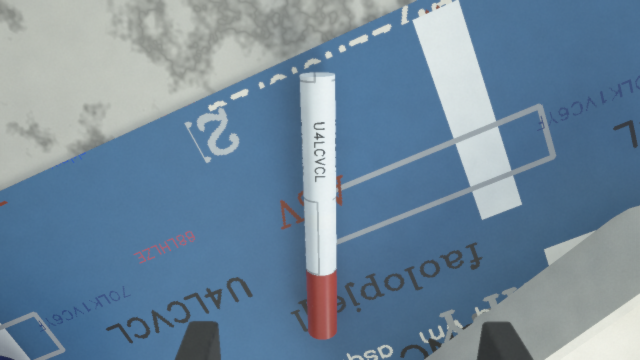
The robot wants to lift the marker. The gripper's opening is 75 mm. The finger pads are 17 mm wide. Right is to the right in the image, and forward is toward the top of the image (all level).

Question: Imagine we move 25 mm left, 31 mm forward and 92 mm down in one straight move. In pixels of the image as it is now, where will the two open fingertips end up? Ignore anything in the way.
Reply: [199, 154] and [365, 155]

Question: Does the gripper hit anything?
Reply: No.
